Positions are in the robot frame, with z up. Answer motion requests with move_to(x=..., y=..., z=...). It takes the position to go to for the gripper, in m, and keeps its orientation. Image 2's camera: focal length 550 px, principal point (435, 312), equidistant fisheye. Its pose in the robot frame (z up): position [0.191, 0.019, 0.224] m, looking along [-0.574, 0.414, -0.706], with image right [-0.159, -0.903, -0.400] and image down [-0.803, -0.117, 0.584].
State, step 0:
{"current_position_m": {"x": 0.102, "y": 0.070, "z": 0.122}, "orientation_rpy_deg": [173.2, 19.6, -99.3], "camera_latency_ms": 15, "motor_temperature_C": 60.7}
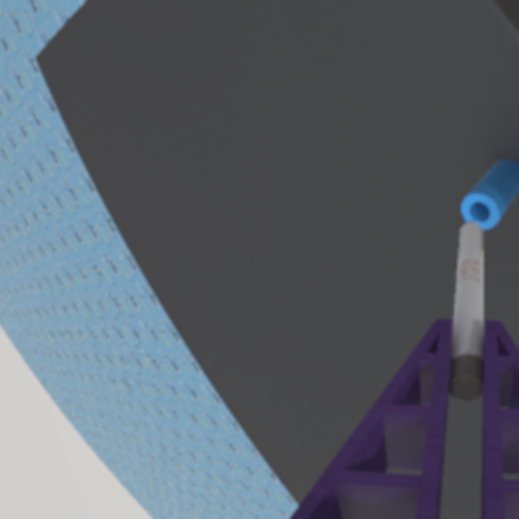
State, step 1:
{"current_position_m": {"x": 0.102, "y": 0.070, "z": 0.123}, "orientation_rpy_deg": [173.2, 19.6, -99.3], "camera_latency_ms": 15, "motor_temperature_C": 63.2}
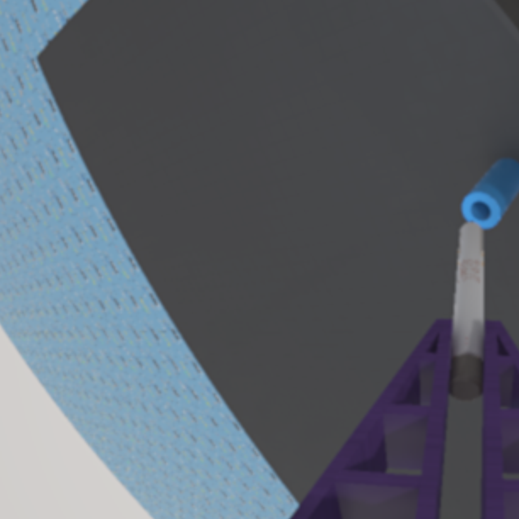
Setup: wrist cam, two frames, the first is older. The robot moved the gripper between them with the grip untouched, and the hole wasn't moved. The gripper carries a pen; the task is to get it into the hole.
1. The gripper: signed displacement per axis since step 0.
{"x": 0.000, "y": 0.000, "z": 0.001}
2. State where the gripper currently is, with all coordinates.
{"x": 0.102, "y": 0.070, "z": 0.123}
